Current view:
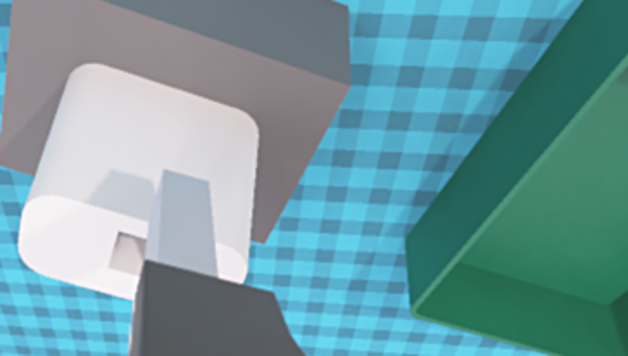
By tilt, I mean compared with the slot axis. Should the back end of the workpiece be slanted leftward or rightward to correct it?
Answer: It should be slanted leftward.
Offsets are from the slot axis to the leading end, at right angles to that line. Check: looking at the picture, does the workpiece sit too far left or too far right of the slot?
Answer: Too far right
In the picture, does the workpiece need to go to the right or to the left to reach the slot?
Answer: It needs to go to the left.
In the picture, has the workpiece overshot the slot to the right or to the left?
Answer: It has overshot to the right.
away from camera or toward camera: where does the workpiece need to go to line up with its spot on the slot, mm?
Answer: away from camera, 32.7 mm
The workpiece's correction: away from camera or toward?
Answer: Away from the camera.
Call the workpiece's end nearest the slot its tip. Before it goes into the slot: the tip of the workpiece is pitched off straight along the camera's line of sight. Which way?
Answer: Away from the lens
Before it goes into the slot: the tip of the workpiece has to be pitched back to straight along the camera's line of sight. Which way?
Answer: Toward the lens
